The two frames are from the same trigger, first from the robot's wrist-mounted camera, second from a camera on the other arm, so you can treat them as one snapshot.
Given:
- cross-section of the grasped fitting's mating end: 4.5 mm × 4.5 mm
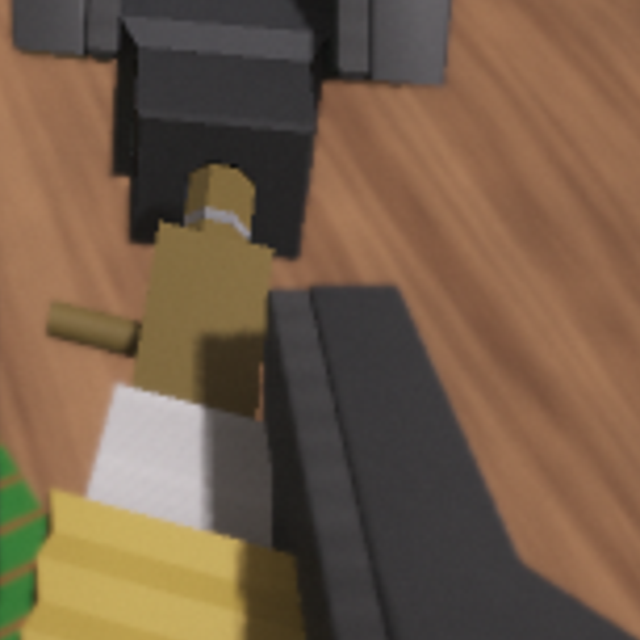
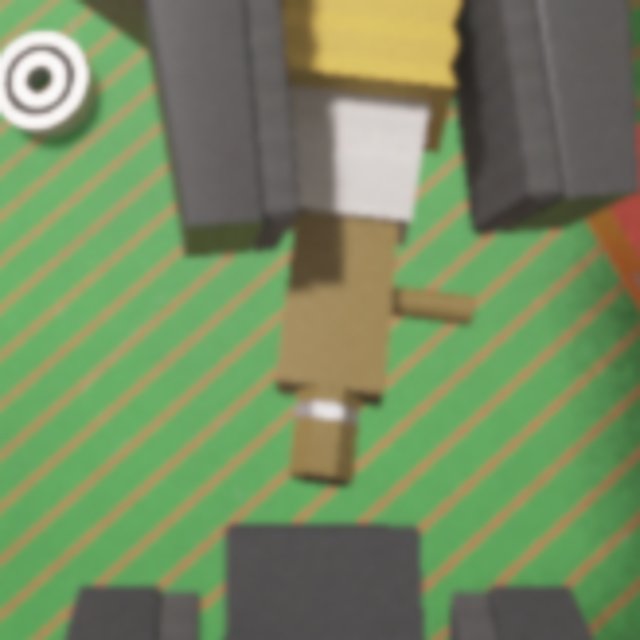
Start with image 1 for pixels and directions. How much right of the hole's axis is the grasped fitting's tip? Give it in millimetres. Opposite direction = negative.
0.2
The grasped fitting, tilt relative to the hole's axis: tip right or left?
right
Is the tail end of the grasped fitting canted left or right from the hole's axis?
left
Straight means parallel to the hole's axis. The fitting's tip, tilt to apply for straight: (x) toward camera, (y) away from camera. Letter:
y
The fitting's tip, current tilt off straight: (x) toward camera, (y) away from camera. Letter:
x
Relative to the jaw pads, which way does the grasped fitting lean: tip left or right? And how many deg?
right, 13°
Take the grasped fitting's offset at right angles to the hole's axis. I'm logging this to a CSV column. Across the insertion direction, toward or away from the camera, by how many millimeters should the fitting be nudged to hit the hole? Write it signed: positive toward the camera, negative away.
-3.1
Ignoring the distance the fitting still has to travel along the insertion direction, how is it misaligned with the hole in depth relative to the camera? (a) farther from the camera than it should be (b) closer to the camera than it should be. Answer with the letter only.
b
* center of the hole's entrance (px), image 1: (219, 190)
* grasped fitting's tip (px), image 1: (221, 187)
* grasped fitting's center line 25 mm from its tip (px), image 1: (172, 553)
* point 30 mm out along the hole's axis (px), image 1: (234, 616)
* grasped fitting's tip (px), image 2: (320, 480)
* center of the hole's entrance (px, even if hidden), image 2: (317, 527)
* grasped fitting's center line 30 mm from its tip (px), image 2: (360, 81)
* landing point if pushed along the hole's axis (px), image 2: (321, 525)
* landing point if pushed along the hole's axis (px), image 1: (220, 156)
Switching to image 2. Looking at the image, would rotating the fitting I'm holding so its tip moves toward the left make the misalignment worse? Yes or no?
Yes
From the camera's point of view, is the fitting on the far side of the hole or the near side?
The near side
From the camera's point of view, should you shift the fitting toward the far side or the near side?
The far side
